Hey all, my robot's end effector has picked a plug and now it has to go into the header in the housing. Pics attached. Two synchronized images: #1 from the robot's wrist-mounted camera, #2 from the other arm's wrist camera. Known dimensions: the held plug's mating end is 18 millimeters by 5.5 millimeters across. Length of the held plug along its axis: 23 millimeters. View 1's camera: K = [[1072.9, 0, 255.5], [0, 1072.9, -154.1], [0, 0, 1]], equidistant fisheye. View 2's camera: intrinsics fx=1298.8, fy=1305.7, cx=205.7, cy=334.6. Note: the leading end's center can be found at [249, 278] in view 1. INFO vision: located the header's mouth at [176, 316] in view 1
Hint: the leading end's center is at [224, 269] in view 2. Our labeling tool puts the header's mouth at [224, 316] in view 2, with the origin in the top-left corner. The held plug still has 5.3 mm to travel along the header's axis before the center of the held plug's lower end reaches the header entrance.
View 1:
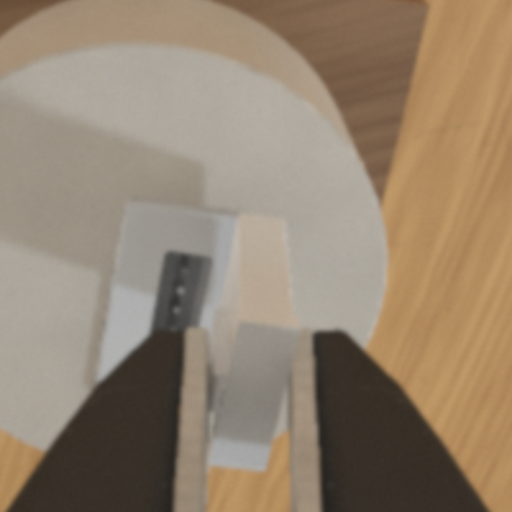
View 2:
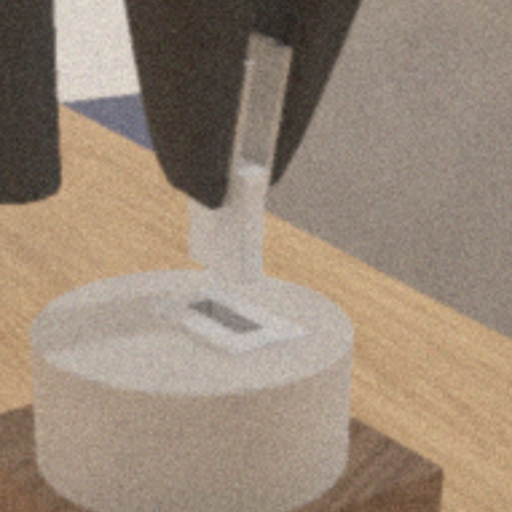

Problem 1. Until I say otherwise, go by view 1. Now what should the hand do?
Swing the plug's rear end 4° right and 4° closer to the camera, pivoting on its leading end. Move the plug 9.2 mm left and 7.8 mm farther from the camera. Then push it straight in.

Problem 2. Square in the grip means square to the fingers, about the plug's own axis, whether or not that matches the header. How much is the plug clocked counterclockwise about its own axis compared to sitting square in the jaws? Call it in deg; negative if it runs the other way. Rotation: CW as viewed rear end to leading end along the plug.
-10
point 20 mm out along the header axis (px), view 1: [179, 406]
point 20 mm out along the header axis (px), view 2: [225, 218]
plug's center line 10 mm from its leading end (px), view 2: [225, 223]
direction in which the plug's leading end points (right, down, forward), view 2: [-0.01, 0.88, 0.47]
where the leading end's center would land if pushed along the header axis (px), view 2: [224, 294]
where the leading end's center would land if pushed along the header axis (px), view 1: [246, 257]
